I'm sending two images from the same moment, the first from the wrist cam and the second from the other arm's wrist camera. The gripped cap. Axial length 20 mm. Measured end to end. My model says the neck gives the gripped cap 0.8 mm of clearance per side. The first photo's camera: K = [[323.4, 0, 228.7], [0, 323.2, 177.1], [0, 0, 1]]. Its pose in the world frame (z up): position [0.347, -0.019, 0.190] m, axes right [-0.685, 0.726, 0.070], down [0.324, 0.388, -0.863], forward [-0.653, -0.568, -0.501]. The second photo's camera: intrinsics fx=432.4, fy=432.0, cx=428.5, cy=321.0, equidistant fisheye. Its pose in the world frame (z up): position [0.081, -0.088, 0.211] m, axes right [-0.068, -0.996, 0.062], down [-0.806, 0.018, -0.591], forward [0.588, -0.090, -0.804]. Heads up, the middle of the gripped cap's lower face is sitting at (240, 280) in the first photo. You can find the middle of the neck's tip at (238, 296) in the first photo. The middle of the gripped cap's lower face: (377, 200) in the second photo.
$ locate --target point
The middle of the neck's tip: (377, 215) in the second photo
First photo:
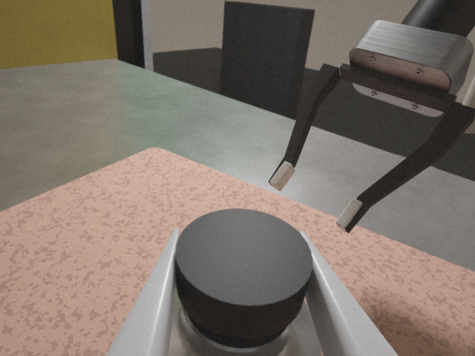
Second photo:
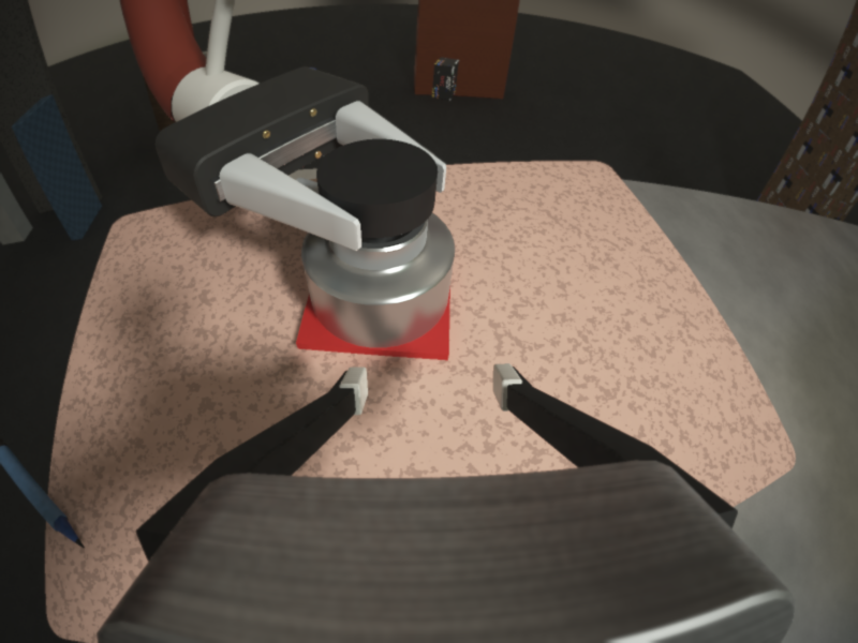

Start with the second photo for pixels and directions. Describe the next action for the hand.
It's lined up and straight, so guide it straight on.
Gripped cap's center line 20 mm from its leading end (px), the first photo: (244, 248)
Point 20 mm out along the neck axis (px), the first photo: (242, 266)
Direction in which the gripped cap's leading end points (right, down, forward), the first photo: [-0.07, 0.86, 0.50]
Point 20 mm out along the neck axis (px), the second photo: (376, 184)
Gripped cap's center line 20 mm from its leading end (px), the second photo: (377, 168)
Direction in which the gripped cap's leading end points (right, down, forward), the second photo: [-0.06, 0.59, 0.80]
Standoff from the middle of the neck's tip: 10.5 mm
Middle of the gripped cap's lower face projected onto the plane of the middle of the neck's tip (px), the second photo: (377, 215)
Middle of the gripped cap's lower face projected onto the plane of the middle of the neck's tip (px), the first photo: (238, 295)
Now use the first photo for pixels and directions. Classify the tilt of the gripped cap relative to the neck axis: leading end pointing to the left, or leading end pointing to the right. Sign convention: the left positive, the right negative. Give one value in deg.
0
